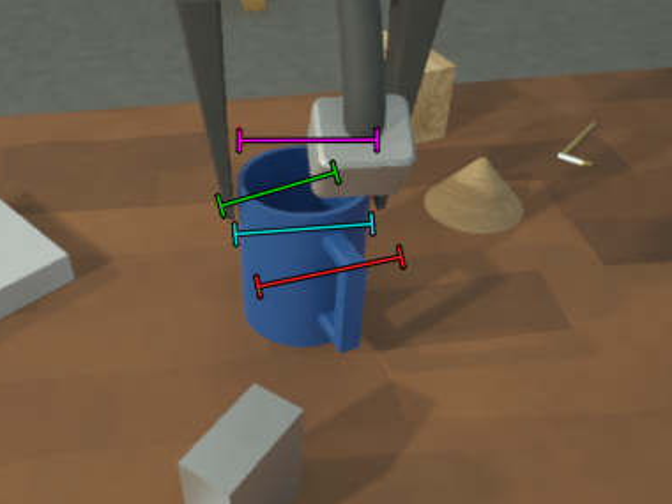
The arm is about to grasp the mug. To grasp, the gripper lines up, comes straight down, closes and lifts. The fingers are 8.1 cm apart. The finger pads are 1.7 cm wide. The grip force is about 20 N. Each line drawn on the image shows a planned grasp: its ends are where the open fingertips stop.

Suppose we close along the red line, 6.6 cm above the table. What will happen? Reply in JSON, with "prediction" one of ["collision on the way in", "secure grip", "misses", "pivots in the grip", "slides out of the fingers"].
{"prediction": "secure grip"}
